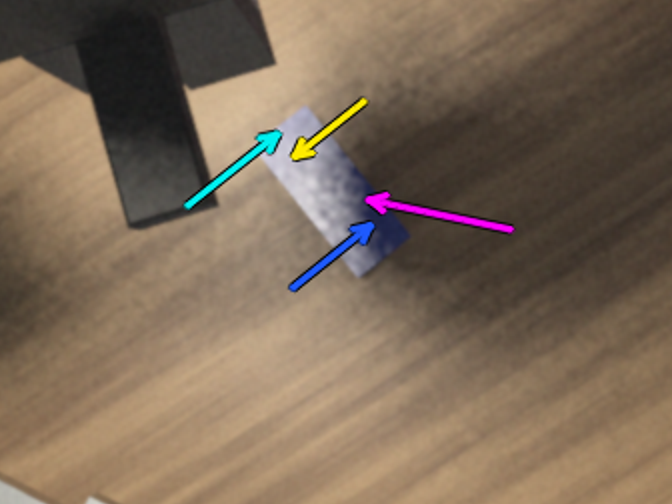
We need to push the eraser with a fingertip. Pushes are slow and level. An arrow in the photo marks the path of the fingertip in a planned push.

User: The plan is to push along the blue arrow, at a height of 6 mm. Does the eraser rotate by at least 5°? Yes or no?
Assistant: Yes
